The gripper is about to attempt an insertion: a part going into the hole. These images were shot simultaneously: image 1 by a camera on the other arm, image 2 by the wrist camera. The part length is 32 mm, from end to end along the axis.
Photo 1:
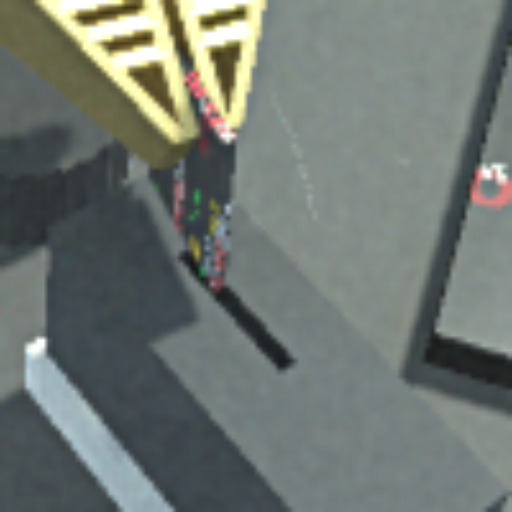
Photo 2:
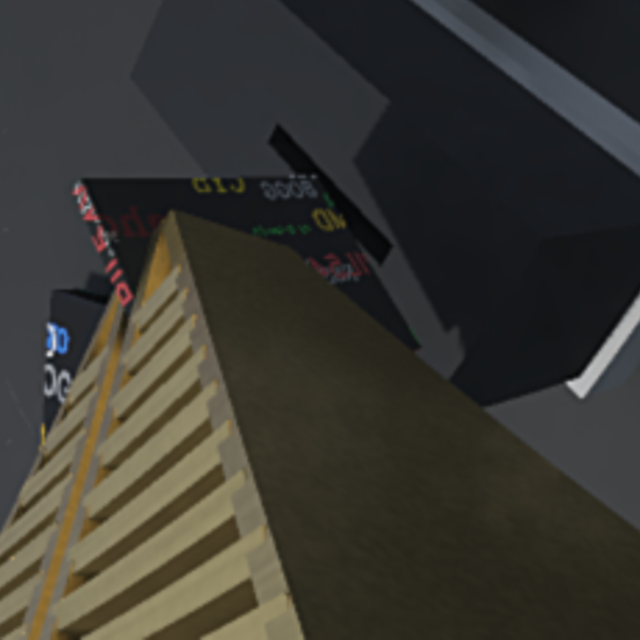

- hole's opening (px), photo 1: (235, 308)
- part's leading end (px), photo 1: (185, 230)
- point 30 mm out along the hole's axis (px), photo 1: (257, 181)
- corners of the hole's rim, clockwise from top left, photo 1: (175, 256), (192, 246), (297, 362), (280, 373)
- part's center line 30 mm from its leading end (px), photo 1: (193, 92)
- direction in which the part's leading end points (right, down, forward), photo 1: [-0.04, 0.75, 0.66]
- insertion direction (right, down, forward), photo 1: [-0.09, 0.72, 0.69]
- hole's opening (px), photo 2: (326, 191)
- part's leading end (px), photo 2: (362, 263)
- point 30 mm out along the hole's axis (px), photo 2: (113, 187)
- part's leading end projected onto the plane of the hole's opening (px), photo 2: (389, 261)
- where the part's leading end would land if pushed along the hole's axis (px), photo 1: (183, 248)
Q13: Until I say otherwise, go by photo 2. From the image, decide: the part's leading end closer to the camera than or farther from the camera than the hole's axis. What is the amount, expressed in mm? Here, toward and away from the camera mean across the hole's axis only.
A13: closer, 9.9 mm
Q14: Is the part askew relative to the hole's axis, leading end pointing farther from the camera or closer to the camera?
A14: farther
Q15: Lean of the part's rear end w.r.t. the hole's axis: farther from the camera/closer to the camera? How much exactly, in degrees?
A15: closer, 3.1°
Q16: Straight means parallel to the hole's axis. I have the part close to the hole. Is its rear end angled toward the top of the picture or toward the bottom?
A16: Bottom
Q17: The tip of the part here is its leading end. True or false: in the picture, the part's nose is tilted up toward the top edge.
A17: True
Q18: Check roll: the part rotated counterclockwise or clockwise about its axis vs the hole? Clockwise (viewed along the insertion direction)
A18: clockwise
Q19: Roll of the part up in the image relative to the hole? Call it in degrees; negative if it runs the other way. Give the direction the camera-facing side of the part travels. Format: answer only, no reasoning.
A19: -13.9
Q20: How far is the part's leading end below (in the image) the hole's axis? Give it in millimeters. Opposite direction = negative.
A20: 8.6
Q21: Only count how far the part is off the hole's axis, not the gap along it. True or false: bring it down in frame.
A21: False
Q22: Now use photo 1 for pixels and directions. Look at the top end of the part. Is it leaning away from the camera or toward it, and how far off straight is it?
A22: Away from the camera, 2.3 degrees
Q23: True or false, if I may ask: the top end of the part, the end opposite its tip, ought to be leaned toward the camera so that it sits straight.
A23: True
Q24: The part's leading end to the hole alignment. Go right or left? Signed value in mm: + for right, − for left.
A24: 9.1
